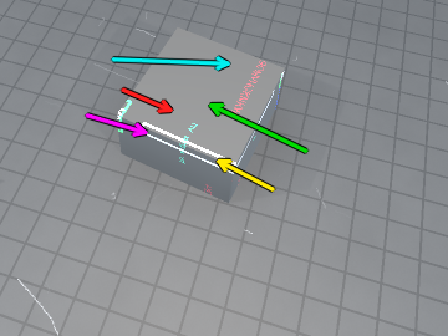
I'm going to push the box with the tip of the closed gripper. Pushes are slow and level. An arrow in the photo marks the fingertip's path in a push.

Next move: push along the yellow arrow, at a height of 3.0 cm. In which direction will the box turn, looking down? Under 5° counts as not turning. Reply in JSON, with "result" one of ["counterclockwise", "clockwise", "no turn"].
{"result": "clockwise"}
